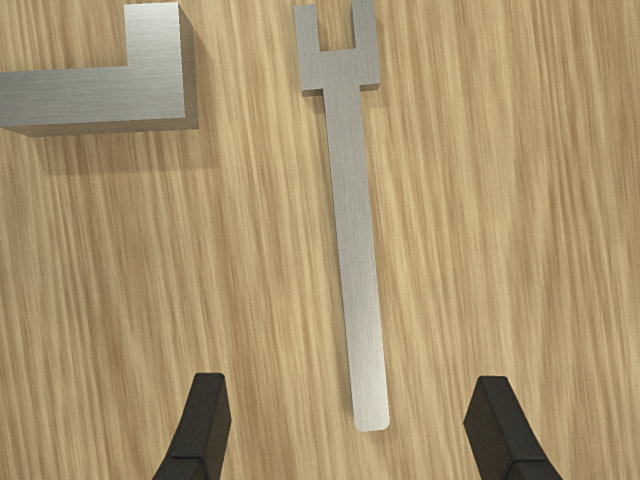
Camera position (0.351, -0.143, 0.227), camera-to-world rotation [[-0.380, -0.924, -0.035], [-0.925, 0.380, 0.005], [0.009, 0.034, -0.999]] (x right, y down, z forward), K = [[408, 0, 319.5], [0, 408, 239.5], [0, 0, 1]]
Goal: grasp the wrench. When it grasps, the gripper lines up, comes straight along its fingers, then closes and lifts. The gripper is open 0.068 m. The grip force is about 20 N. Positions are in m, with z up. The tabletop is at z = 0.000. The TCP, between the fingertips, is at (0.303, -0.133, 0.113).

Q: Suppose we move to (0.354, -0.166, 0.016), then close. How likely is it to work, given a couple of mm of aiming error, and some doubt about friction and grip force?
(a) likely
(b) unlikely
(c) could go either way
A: c

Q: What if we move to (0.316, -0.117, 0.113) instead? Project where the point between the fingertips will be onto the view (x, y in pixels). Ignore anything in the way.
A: (280, 378)

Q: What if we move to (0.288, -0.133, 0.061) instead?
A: (353, 378)
